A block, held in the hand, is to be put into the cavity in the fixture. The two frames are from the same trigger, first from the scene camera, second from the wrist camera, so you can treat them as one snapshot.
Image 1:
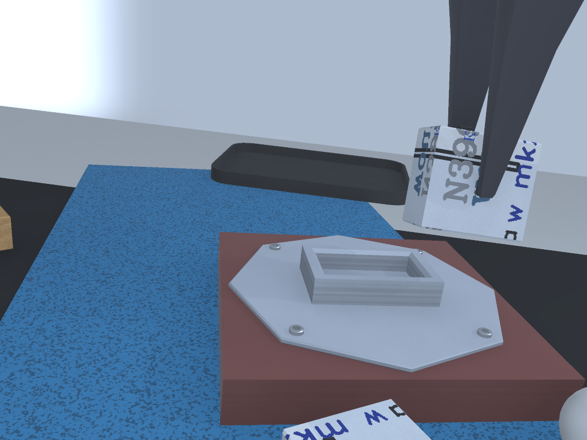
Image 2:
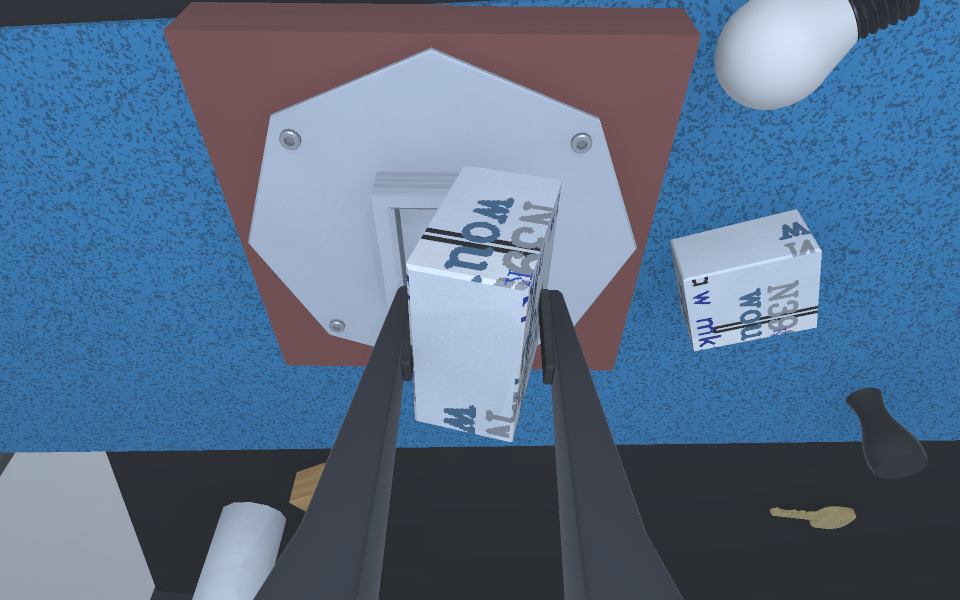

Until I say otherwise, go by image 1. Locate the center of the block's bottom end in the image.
(460, 231)

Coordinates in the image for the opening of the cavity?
(370, 262)

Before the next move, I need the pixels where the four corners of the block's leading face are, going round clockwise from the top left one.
(404, 221), (493, 234), (519, 242), (422, 227)

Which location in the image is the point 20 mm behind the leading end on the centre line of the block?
(468, 185)

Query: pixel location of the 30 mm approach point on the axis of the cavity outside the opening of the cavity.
(379, 202)

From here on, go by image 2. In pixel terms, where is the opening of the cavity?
(440, 272)

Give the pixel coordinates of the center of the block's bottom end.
(507, 250)

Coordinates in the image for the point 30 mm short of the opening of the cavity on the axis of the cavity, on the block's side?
(433, 343)

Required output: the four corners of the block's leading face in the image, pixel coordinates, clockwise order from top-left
(468, 167), (558, 180), (540, 321), (465, 307)

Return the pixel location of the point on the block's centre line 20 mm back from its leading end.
(488, 298)

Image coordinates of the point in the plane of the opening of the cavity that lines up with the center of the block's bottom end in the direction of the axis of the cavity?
(506, 193)

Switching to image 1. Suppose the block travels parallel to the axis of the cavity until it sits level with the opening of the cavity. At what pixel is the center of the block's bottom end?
(448, 283)

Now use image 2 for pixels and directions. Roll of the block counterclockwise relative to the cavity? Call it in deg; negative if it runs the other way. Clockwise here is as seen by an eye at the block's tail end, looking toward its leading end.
-1

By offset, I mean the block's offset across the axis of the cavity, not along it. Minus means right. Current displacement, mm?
-18.7 mm

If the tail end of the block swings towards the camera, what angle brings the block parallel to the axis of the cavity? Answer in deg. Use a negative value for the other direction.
-5

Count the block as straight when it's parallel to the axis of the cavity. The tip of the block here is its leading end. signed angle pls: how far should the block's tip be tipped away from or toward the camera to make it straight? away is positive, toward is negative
-5°

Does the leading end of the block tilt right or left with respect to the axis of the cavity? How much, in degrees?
14° right

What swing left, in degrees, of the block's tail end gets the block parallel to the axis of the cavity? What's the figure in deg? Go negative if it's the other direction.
-14

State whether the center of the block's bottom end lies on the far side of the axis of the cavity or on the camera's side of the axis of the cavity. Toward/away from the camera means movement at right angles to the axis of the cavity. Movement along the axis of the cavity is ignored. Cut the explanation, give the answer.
camera's side

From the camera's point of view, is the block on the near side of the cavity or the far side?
The near side.
